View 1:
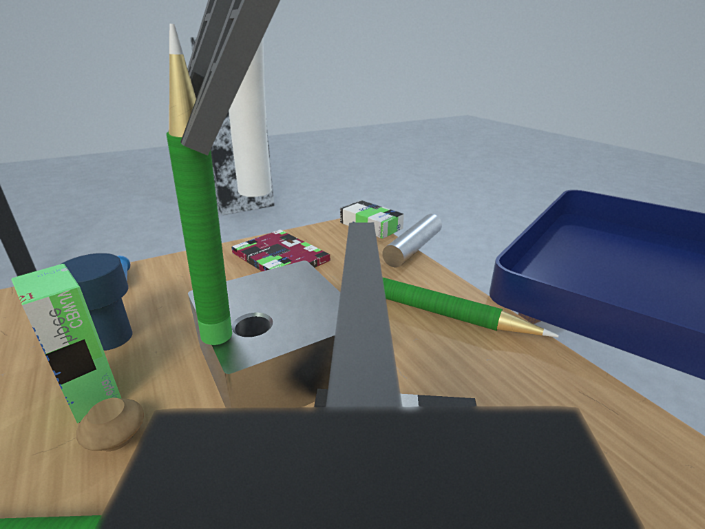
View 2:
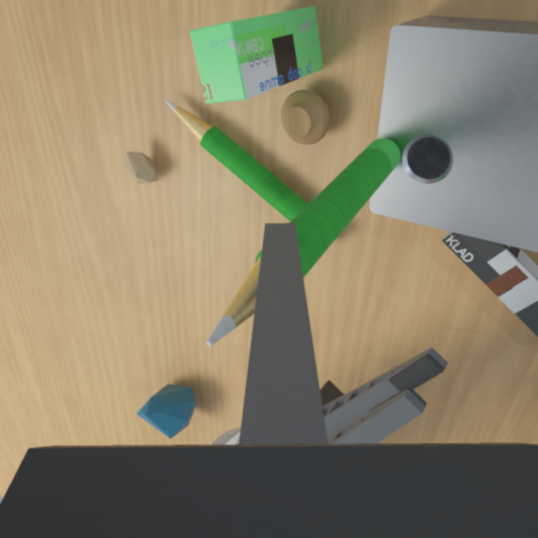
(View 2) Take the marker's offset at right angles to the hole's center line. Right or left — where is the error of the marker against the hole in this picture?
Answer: Left
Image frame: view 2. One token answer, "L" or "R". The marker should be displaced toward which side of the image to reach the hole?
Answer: R
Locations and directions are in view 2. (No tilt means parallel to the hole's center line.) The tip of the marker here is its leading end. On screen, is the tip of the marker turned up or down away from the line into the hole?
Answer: up
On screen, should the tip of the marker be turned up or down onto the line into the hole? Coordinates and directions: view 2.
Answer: down
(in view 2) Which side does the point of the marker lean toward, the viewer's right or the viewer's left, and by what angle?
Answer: The viewer's left, 2°
